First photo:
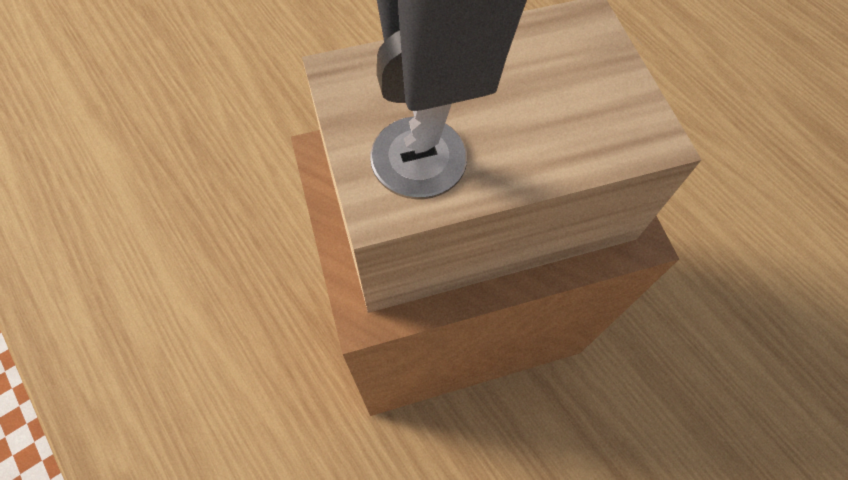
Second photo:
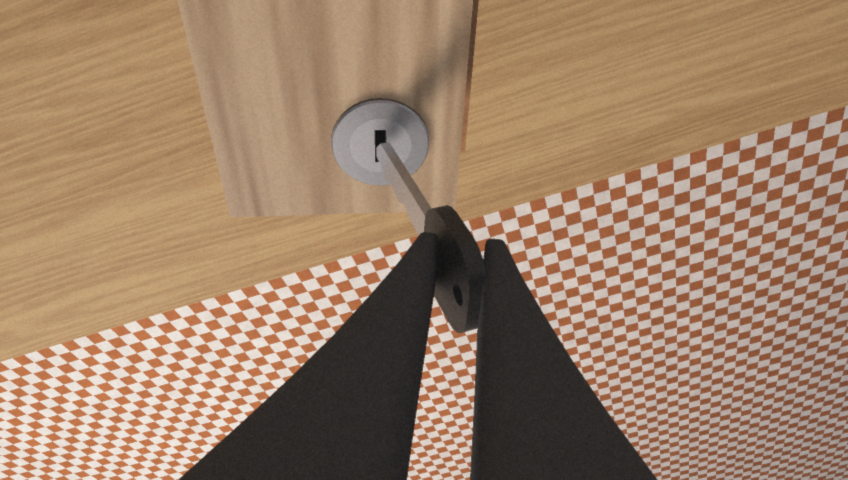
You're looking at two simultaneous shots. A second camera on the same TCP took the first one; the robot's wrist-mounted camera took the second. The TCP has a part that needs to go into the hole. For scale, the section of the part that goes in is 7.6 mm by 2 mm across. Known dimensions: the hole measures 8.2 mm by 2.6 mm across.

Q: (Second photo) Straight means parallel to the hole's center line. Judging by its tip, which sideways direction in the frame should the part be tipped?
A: Right

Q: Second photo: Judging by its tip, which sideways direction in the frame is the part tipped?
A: Left
